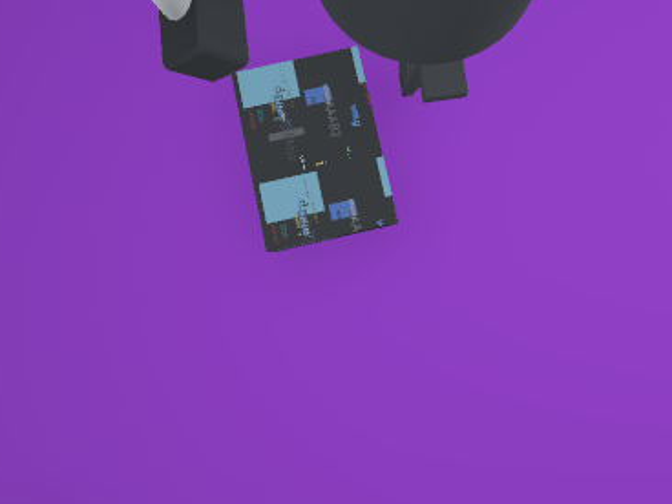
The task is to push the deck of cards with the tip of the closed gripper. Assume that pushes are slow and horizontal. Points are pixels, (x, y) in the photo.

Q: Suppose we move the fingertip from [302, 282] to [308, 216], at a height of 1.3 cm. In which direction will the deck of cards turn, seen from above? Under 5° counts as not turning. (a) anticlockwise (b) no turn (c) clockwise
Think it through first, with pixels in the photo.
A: In the photo, it goes mostly up.
The center of mass is at [315, 150].
The push's line passes through the center of mass.
Pushing up, through the center of mass, slides it with almost no turn.
Answer: b
